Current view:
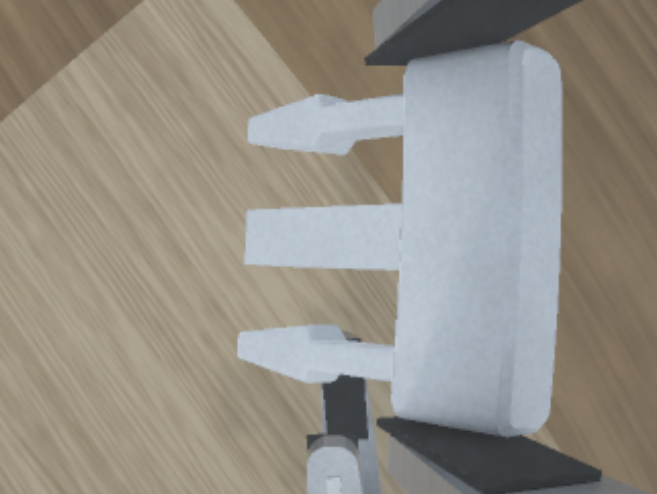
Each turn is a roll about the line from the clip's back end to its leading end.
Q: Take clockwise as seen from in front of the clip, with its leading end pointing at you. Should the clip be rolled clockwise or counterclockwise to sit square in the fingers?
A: Clockwise

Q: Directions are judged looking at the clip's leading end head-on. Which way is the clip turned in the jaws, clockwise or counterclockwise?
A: Counterclockwise

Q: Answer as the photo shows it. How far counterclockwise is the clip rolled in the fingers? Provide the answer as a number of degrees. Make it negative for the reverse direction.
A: -5.1

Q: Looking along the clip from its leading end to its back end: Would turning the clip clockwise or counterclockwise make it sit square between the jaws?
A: Clockwise
